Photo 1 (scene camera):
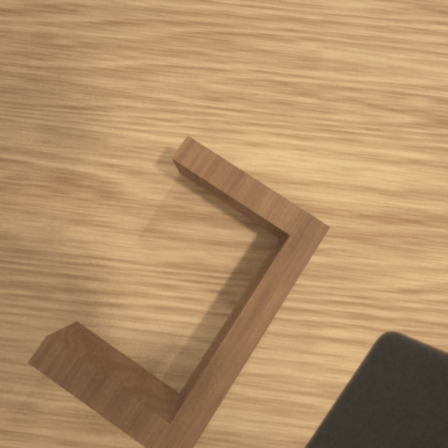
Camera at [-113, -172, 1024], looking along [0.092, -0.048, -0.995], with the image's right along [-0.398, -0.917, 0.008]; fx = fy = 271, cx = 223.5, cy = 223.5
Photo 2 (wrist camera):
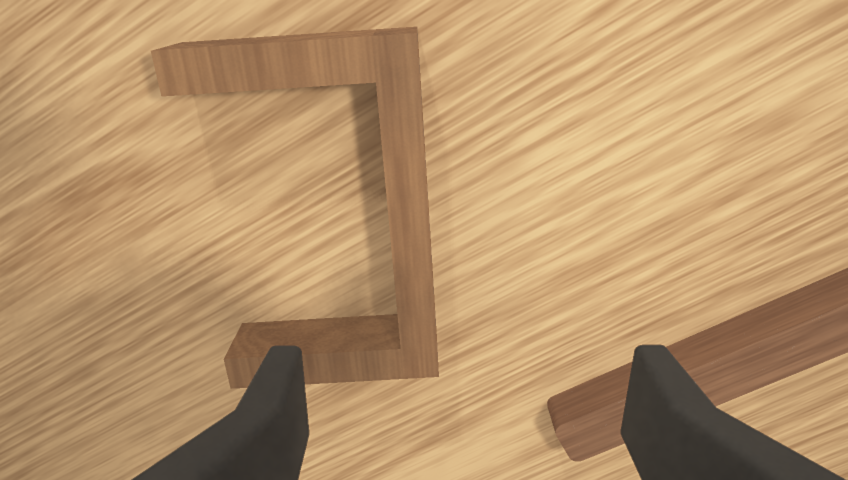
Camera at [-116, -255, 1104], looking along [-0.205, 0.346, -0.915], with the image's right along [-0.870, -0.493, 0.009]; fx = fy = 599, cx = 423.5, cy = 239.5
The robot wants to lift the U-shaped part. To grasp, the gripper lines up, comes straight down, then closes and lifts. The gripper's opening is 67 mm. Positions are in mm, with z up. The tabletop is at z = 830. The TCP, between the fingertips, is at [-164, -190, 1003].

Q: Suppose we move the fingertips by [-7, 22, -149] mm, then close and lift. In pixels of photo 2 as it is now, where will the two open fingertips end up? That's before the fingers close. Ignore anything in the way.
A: [356, 223] and [504, 223]

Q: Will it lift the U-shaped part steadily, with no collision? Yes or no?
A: Yes
